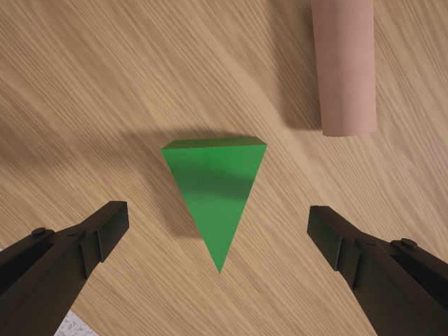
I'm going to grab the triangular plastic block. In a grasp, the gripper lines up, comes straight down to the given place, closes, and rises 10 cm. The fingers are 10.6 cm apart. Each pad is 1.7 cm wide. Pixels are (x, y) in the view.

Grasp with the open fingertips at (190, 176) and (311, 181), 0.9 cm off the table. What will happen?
A finger hits the triangular plastic block on the way in.
